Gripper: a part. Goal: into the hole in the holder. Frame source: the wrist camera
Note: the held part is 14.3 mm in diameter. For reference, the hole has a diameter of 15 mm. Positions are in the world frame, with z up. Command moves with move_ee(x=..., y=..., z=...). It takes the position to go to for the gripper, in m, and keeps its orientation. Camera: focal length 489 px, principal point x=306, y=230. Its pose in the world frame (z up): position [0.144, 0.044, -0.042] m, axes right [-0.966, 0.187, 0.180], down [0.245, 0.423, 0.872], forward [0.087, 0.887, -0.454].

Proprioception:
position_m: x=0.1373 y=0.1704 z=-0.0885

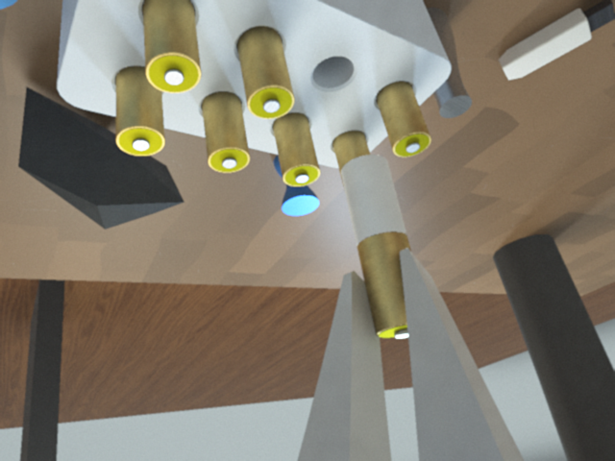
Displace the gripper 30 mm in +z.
move_ee(x=0.1373, y=0.1704, z=-0.0585)
